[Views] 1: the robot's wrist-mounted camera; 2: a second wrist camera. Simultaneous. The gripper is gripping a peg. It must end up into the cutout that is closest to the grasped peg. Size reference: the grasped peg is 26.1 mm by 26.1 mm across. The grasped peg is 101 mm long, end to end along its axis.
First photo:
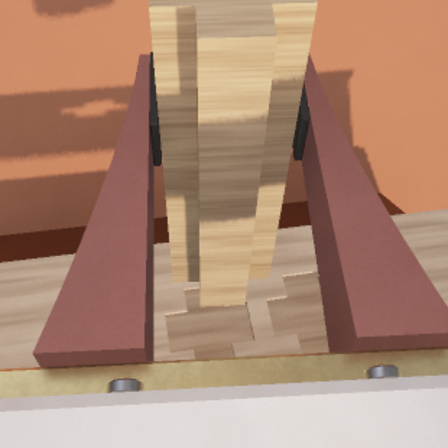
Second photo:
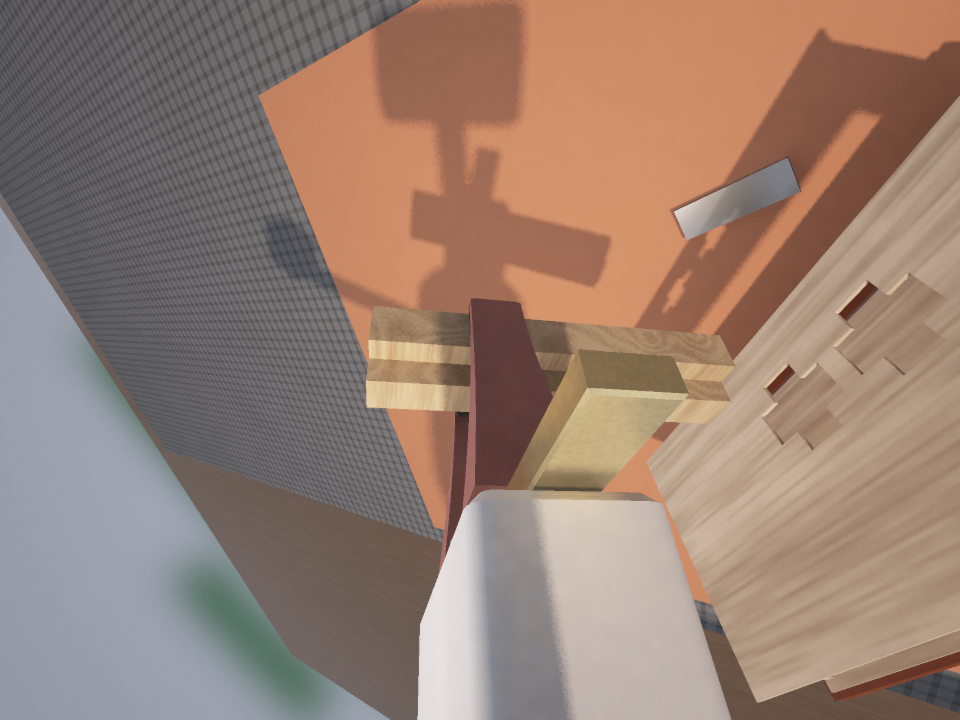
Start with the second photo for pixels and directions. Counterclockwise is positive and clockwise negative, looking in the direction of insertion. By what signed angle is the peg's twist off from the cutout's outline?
-7.6°
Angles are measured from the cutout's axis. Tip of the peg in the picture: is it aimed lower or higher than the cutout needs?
higher
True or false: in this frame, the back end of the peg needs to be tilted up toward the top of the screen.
True
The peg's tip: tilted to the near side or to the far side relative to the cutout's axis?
near side
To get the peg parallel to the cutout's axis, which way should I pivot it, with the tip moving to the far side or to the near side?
far side
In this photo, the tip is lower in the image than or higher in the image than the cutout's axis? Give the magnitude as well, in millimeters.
higher, 6 mm
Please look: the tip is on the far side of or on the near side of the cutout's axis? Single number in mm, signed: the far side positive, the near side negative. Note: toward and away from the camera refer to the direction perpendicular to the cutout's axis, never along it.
+5
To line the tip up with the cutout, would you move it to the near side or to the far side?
near side
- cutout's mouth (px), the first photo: [209, 326]
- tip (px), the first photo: [219, 260]
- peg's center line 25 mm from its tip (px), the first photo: [221, 215]
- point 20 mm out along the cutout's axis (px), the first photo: [217, 303]
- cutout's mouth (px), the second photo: [798, 404]
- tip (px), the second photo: [703, 377]
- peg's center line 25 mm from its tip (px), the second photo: [628, 372]
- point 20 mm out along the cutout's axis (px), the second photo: [748, 400]
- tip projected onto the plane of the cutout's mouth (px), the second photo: [785, 386]
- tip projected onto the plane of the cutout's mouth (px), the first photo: [207, 303]
